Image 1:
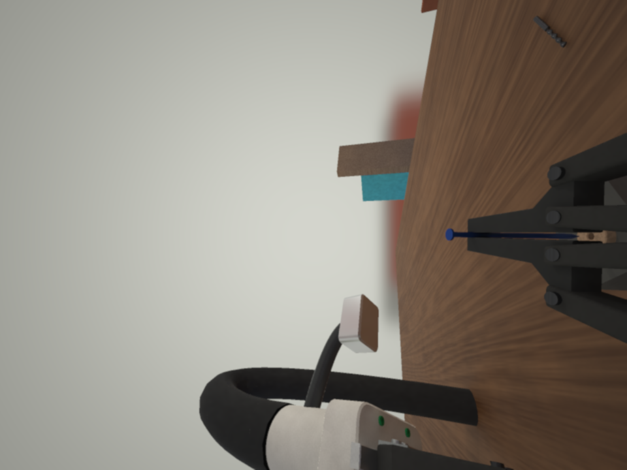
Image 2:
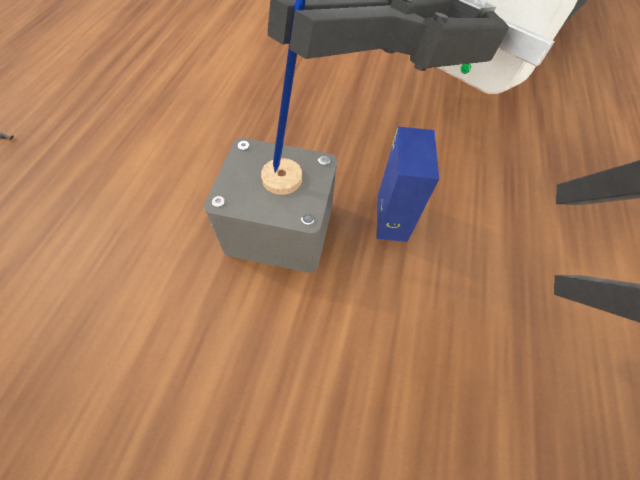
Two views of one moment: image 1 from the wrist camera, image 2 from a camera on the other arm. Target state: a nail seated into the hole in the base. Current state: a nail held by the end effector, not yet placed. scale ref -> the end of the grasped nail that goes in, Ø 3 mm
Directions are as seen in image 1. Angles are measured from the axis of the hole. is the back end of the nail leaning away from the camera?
no
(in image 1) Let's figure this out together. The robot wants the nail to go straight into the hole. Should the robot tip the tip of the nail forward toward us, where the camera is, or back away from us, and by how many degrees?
Forward toward us, 16 degrees.
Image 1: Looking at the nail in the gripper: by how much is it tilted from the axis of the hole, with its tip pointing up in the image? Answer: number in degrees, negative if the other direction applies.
-1
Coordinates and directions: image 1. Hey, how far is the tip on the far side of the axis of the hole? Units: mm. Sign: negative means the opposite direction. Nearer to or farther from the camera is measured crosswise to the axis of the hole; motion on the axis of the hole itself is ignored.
+3.4
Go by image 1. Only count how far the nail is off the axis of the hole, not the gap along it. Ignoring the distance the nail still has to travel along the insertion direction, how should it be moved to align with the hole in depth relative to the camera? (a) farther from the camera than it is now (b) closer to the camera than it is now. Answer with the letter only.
b
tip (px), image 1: (578, 236)
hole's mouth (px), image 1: (590, 236)
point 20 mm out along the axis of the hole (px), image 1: (543, 236)
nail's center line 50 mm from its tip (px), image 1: (487, 235)
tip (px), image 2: (275, 173)
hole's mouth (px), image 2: (281, 172)
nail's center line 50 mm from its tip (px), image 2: (294, 40)
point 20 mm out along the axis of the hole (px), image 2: (278, 135)
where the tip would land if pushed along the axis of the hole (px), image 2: (275, 177)
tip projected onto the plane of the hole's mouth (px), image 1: (584, 236)
